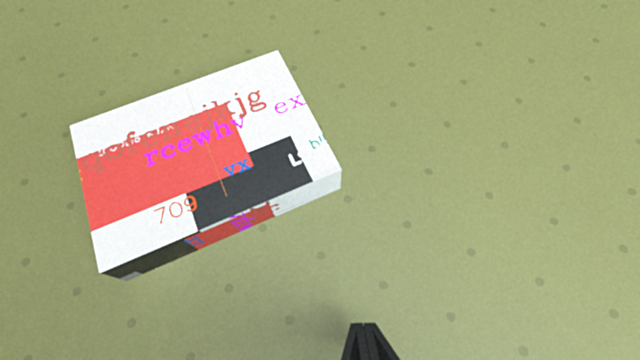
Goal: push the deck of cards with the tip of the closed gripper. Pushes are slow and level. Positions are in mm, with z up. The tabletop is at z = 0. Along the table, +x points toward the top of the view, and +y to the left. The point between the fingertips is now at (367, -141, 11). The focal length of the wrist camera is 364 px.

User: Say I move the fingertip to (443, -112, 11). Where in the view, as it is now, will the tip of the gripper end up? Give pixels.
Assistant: (277, 127)

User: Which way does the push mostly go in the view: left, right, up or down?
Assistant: up

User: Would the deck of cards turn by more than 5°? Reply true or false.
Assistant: true
